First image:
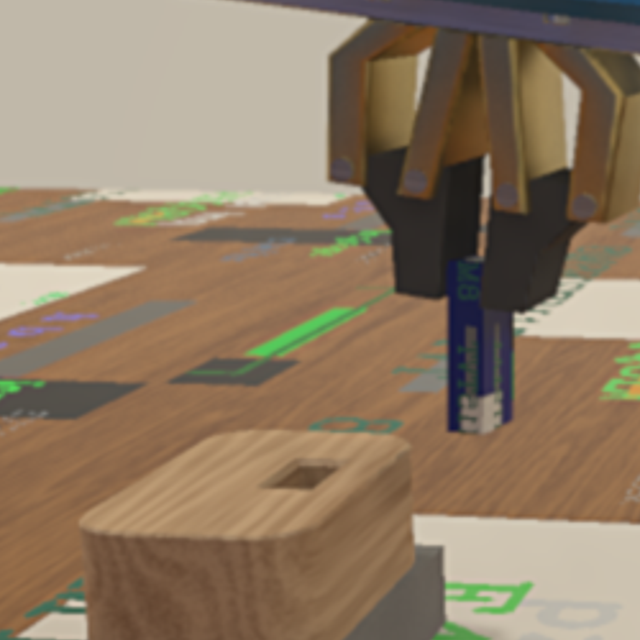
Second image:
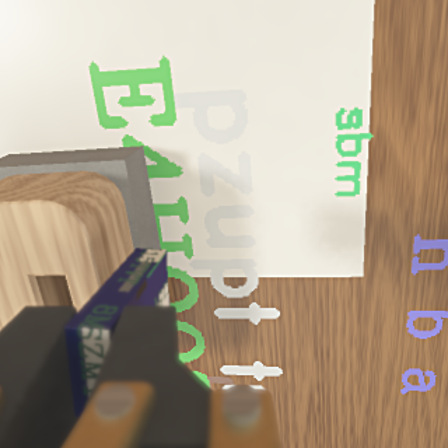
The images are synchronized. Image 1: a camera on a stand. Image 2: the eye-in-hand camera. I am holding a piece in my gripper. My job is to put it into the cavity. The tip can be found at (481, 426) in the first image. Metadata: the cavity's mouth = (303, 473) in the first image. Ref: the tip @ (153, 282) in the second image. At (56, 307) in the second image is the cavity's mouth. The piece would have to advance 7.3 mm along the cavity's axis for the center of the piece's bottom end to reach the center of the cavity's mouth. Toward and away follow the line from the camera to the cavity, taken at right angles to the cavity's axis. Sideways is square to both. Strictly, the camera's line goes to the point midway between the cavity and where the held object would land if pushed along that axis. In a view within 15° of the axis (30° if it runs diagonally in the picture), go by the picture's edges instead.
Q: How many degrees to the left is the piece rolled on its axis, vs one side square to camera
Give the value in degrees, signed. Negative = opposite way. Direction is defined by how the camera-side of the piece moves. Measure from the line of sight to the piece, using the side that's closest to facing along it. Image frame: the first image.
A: 21
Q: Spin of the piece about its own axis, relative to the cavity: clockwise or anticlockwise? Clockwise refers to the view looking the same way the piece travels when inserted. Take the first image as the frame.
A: clockwise
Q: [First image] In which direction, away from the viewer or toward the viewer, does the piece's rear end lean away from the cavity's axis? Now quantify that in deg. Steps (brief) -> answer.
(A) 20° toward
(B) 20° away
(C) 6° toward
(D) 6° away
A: If it were straight, the piece would be seen about 75° from end-on
It's seen about 81° from end-on
Its rear end leans 81 - 75 = 6° away from the viewer, so its tip points toward the viewer
Answer: D
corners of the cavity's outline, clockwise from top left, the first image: (263, 486), (299, 459), (342, 461), (308, 487)
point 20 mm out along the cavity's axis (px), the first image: (299, 373)
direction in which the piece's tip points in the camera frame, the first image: [-0.02, 1.00, 0.09]
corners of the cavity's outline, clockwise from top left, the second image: (32, 278), (63, 277), (78, 335), (49, 334)
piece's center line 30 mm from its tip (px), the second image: (100, 361)
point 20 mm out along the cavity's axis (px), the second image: (12, 358)
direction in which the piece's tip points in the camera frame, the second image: [0.12, -0.27, 0.96]
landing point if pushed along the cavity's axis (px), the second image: (161, 266)
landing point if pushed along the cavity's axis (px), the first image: (482, 462)
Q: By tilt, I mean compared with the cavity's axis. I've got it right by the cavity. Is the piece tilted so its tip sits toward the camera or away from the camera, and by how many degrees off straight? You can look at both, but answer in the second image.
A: Tip away from the camera, 4°
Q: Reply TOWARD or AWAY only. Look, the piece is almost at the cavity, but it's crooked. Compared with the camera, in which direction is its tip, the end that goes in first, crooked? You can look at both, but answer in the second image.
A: AWAY
